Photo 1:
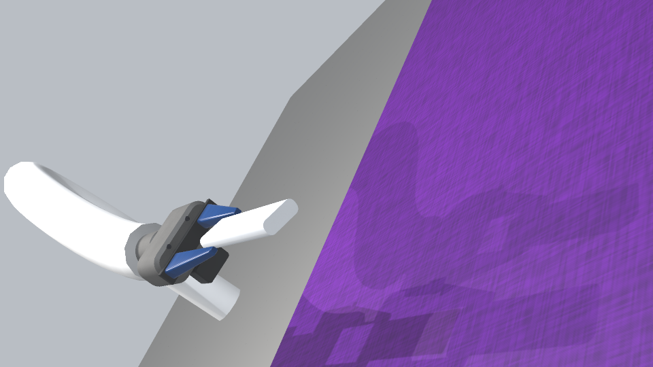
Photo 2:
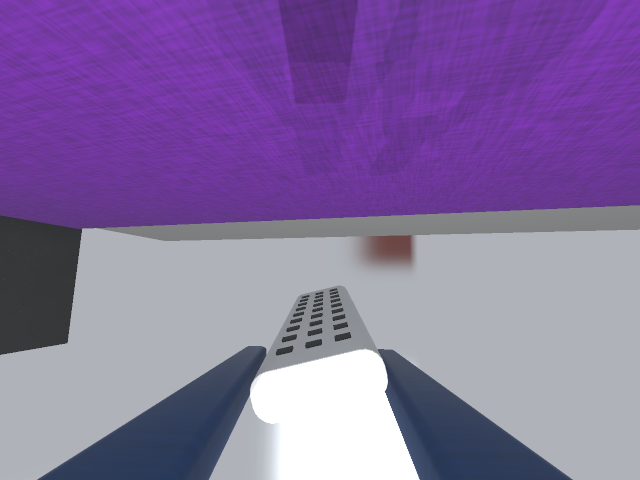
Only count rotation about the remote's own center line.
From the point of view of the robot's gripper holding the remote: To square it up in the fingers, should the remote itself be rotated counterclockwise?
No
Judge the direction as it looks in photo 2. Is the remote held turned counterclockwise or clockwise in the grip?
Counterclockwise
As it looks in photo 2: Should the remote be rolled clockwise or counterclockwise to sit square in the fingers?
Clockwise
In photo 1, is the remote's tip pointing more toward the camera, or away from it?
Toward
